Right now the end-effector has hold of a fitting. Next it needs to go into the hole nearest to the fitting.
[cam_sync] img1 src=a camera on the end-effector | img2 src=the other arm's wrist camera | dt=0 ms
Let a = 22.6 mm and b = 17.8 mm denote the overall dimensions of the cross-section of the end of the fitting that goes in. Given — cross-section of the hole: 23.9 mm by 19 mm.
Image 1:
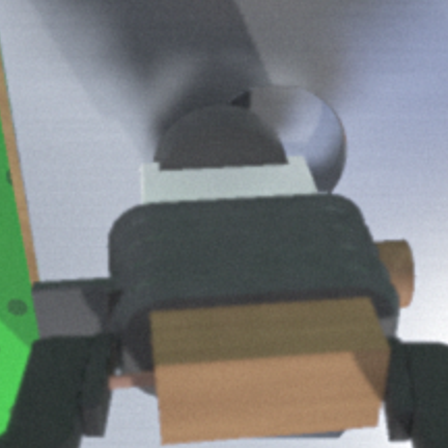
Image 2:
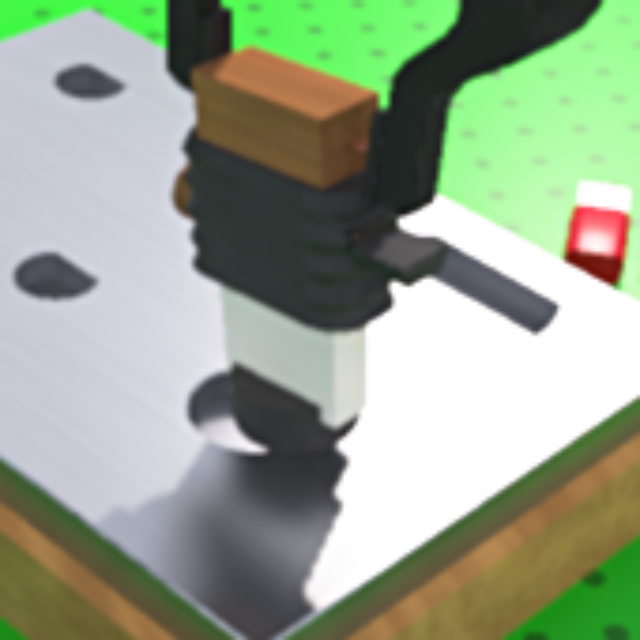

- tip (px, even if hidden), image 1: (219, 167)
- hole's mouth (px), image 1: (275, 155)
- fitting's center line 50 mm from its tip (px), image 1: (261, 350)
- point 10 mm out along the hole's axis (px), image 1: (278, 183)
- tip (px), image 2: (297, 417)
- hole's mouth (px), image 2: (255, 406)
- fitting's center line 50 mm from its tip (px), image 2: (286, 140)
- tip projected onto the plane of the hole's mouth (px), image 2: (297, 429)
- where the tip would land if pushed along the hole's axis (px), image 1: (219, 160)
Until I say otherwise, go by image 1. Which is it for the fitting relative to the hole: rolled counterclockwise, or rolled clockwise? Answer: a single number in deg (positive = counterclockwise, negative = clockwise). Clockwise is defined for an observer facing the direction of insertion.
0
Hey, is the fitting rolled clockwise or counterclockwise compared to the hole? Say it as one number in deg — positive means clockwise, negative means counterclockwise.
0
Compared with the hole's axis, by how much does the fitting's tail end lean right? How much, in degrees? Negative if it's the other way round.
6
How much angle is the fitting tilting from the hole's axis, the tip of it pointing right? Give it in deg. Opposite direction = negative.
-6
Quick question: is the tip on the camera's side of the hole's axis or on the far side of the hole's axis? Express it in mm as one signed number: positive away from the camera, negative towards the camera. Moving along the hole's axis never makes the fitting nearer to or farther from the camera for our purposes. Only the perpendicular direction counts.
0
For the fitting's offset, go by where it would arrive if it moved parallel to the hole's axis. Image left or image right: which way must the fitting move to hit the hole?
Image right
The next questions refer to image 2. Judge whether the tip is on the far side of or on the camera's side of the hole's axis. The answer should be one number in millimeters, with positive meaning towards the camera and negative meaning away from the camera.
6
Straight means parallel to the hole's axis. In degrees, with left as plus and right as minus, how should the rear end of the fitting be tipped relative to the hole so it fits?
-5°
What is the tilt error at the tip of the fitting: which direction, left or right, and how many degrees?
Right, 5°
